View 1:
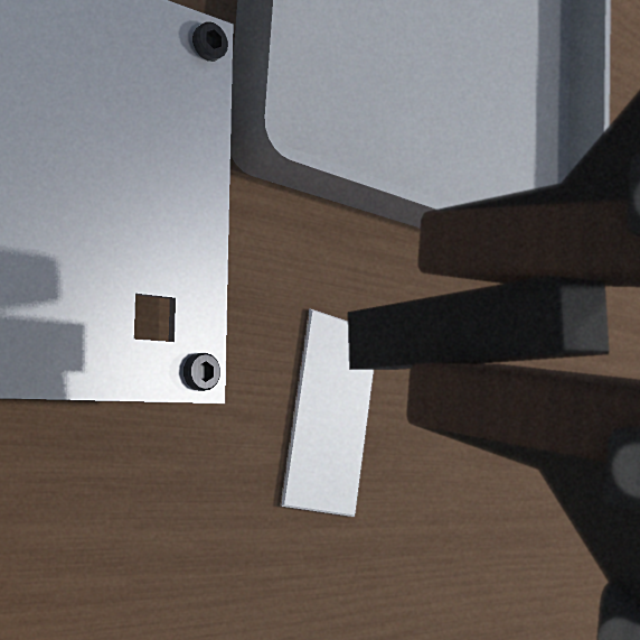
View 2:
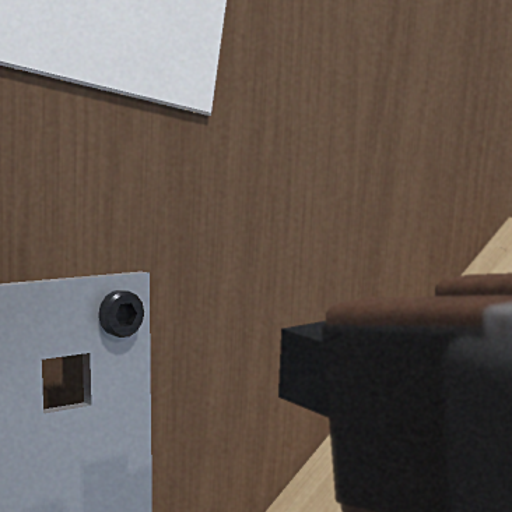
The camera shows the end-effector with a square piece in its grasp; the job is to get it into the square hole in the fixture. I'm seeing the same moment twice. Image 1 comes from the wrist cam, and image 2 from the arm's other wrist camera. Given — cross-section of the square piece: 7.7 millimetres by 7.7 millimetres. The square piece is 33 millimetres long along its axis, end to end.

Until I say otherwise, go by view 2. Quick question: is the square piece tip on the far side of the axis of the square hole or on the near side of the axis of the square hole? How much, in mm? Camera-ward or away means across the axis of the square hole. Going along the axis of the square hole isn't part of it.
2.0 mm to the far side
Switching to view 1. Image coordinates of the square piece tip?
(369,341)
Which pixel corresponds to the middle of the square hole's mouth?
(155,318)
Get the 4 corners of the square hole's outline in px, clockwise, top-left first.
(135,293), (175,297), (174,342), (133,339)
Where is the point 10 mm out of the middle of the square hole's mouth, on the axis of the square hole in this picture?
(184,312)
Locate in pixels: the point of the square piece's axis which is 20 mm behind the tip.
(481,327)
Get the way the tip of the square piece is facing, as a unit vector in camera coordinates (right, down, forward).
[-0.52, 0.09, 0.85]
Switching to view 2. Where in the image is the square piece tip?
(304,357)
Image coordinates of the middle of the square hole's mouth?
(67,383)
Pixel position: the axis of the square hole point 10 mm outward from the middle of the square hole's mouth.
(103,396)
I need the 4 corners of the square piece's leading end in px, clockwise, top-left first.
(279,327), (332,318), (328,384), (276,396)
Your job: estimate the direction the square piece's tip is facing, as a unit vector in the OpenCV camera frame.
[-0.56, -0.27, 0.79]
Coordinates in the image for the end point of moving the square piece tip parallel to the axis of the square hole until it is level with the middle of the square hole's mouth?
(101,309)
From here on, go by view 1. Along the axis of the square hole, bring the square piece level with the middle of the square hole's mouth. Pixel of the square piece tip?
(203,355)
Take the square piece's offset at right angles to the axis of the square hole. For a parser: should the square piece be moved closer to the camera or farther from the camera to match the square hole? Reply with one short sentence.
It should be moved closer to the camera.
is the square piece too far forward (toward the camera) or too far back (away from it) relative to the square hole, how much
too far back, 8.8 mm
